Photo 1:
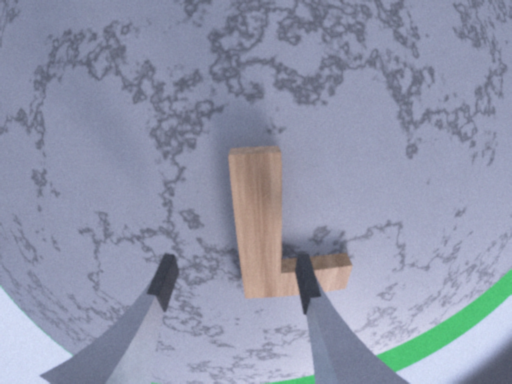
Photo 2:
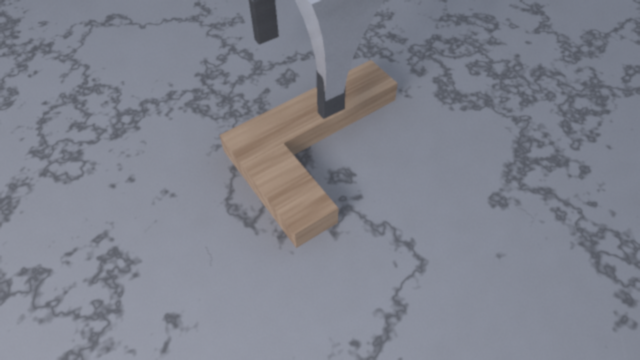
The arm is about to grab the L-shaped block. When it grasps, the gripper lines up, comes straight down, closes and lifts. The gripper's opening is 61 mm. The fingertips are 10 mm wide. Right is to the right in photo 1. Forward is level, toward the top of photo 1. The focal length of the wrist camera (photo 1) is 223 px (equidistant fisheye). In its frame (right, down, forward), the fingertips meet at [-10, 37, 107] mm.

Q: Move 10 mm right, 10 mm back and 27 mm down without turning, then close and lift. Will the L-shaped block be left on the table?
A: No.
